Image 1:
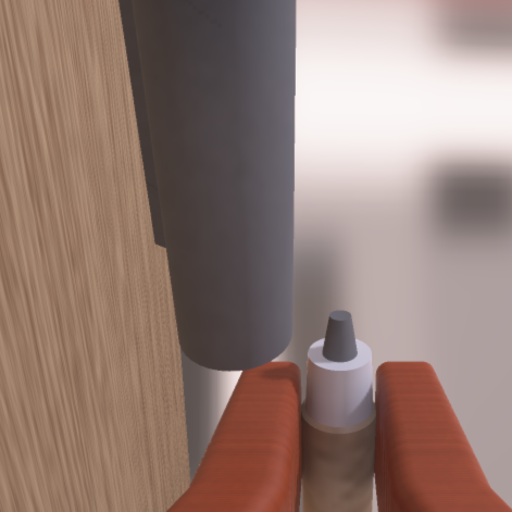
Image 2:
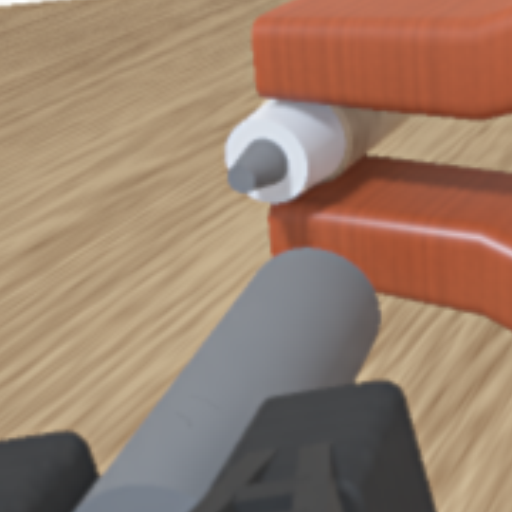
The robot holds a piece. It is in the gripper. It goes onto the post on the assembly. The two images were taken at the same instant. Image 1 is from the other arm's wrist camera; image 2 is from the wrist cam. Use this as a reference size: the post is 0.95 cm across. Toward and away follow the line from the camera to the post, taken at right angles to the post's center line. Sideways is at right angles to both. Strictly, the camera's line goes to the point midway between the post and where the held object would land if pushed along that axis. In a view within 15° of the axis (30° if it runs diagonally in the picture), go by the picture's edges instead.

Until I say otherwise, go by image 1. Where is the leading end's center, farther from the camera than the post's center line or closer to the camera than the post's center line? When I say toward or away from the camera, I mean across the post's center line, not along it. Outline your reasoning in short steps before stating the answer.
Image 1: leading end at (236, 333), post at (340, 315)
Image 2: leading end at (314, 310), post at (240, 179)
Let g be the gap along the axis, d the offset away from image 1's camera, and s the offset to the right in image 1
s ≈ -12.7 mm
In image 1 it looks -2.3 mm out along the axis: 0.88 g + 0.47 d + 0.05 s = -2.3
In image 2 it looks 14.0 mm across the axis (down is positive): -0.52 d - 0.85 s = 14.0
Solving: g = 1.4 mm, d = -6.2 mm
Answer: closer
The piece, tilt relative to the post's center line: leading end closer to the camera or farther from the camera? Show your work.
If it were straight, the piece would be seen about 60° from end-on
It's seen about 49° from end-on
Its back end leans 60 - 49 = 11° closer to the camera, so its leading end points farther from the camera
Answer: farther
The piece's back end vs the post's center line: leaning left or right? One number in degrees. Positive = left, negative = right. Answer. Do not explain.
-1
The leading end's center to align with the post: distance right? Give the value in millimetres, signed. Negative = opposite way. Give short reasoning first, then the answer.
Leading end at (236, 333), post at (340, 315)
Gap along the axis ≈ 1.3 mm
Pushed straight on, it lands at (237, 343)
Its miss has a component of 103.5 px left
Scale that way ≈ 8.15 px/mm
Offset = 103.5 / 8.15 = 12.7 mm
Answer: 12.7
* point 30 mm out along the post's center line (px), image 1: (344, 70)
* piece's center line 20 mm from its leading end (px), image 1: (226, 174)
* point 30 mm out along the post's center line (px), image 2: (71, 298)
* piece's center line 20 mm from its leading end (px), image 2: (262, 394)
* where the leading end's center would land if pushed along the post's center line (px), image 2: (320, 305)
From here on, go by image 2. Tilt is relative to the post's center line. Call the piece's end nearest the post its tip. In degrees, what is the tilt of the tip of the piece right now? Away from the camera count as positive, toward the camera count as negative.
+10°
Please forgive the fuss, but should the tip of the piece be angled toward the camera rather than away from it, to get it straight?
Yes
